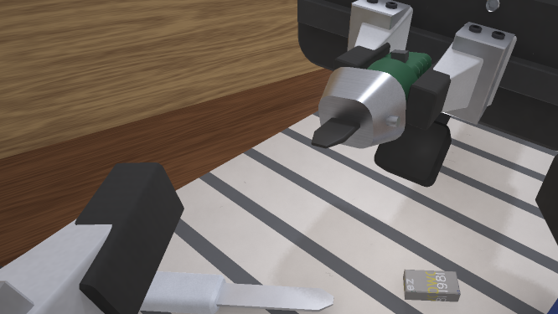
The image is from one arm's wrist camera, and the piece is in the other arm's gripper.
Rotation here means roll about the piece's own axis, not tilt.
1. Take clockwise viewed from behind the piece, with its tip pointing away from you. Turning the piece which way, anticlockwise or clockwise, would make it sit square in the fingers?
anticlockwise
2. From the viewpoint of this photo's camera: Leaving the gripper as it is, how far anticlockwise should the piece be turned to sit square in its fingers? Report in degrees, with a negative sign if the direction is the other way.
-11
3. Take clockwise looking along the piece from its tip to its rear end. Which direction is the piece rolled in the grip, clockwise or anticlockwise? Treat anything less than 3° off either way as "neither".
anticlockwise
